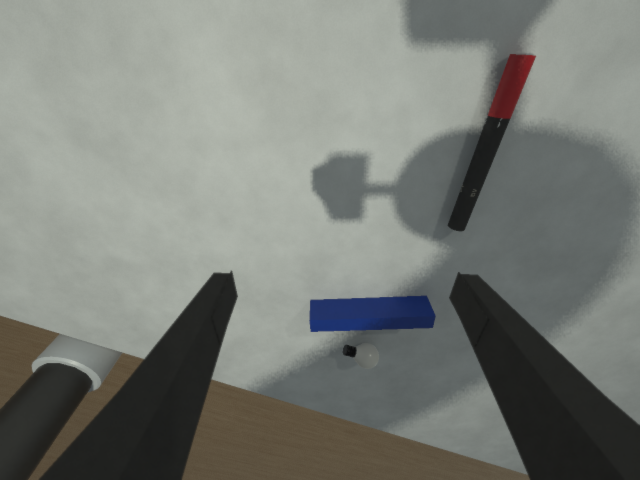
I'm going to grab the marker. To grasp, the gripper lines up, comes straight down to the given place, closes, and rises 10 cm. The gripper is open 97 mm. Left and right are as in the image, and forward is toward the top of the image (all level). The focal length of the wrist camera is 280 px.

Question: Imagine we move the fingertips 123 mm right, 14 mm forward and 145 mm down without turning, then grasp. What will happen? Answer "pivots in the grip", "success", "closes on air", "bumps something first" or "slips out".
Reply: success

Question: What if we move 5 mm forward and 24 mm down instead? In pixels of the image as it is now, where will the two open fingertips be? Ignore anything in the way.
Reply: (246, 243) and (437, 244)

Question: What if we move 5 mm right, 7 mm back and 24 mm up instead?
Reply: (234, 339) and (484, 341)

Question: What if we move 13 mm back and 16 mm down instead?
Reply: (247, 281) and (434, 283)

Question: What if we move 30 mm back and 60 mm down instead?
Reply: (265, 256) and (407, 257)

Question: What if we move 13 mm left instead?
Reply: (206, 283) and (424, 285)

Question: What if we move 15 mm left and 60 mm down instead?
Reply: (235, 218) and (390, 219)

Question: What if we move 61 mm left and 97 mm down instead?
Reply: (186, 193) and (318, 194)

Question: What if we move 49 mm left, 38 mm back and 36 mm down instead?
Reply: (182, 290) and (335, 291)
